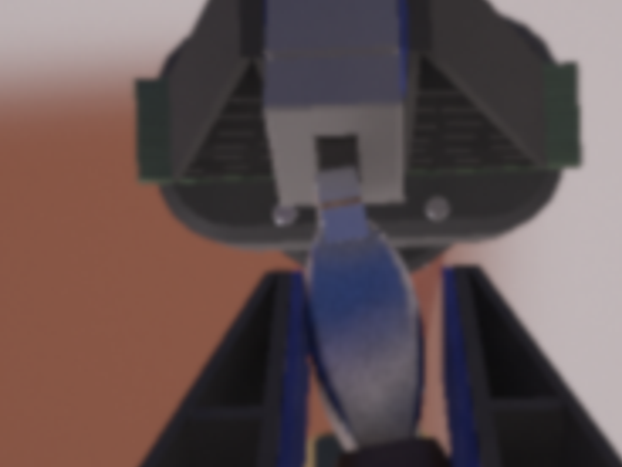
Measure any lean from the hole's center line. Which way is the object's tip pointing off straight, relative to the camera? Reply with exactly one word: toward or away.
toward

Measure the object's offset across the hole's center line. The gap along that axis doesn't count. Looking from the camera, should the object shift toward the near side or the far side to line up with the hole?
Near side

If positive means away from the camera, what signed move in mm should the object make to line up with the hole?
-3 mm

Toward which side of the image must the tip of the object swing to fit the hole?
Right

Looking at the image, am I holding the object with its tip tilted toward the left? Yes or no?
Yes

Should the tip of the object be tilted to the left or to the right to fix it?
The tip should be tilted to the right.
